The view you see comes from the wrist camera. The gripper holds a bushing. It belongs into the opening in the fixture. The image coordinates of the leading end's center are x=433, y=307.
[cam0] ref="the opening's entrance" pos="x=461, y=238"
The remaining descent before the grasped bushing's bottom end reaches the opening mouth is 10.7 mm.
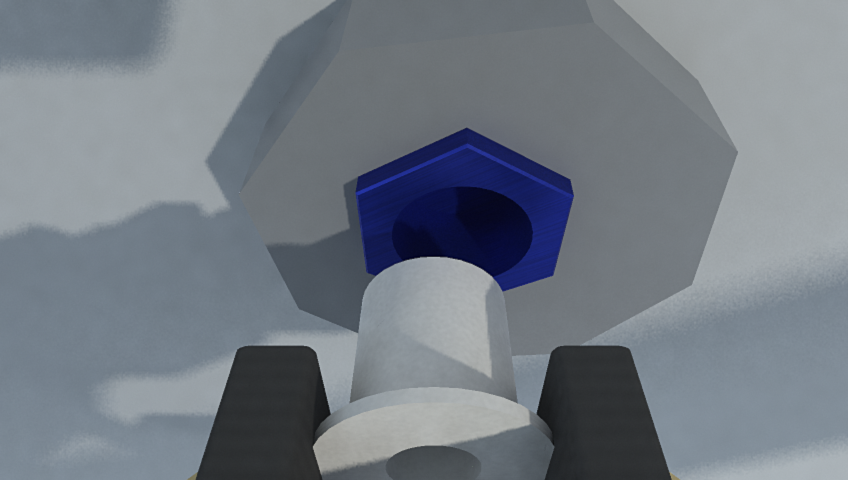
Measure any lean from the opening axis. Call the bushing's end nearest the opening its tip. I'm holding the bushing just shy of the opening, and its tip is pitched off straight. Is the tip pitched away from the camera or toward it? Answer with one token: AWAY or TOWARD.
AWAY

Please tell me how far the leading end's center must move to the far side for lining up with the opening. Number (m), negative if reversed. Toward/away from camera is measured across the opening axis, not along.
-0.006

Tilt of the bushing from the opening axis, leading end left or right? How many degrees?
Left, 1°

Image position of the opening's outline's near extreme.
x=463, y=186

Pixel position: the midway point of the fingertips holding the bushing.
x=433, y=399

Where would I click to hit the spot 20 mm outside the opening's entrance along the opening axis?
x=464, y=335

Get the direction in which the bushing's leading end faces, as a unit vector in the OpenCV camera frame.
[0.00, -0.67, 0.74]

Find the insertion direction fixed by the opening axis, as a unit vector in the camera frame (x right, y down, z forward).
[0.02, -0.74, 0.67]

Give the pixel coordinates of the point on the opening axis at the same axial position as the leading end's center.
x=463, y=286

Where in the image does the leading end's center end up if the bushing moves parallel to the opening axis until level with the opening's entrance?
x=434, y=260

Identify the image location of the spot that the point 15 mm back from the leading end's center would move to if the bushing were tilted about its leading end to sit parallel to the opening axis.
x=431, y=388

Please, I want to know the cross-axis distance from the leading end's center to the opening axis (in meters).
0.008 m
